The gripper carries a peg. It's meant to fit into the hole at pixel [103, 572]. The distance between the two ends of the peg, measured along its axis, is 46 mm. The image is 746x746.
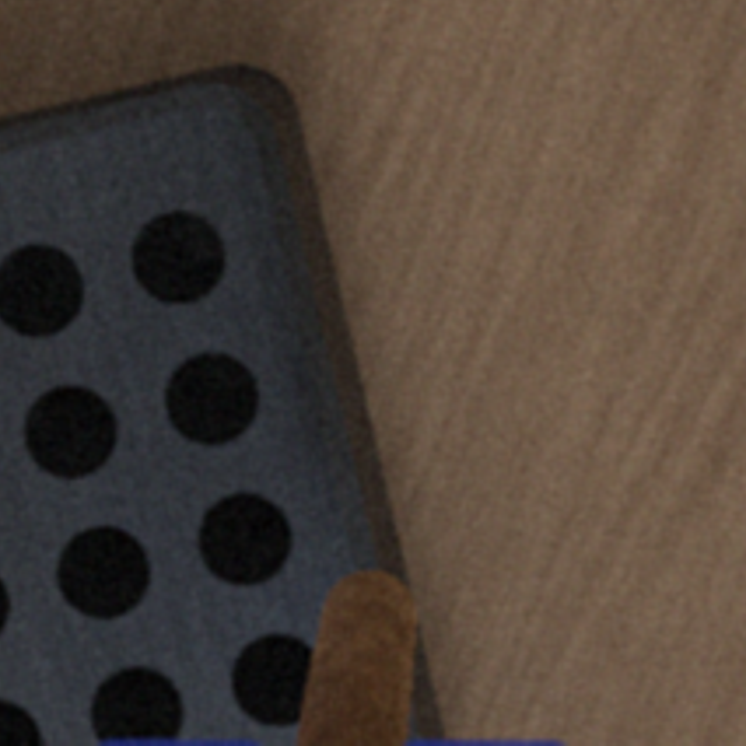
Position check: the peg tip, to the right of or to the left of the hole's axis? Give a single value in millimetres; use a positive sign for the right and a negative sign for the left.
20
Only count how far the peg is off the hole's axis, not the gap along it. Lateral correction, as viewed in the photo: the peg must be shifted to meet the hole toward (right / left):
Left
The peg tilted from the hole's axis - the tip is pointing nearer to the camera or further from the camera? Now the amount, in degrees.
1° nearer
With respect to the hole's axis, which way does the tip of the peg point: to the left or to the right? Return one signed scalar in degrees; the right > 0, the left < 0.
-1
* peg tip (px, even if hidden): (369, 611)
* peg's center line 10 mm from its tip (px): (361, 675)
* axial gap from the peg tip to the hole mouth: 7 mm
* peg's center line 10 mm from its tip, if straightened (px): (360, 672)
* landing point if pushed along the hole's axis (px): (375, 574)
